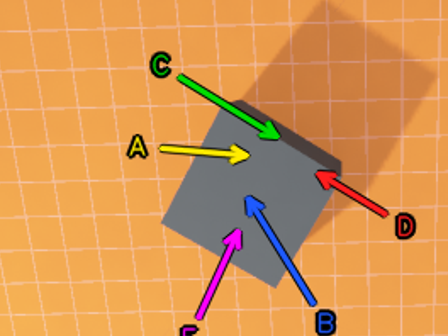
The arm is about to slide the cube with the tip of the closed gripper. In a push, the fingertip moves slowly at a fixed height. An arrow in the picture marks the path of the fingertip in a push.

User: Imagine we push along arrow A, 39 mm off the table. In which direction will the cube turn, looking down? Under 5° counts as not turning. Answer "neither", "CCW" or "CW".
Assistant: CW
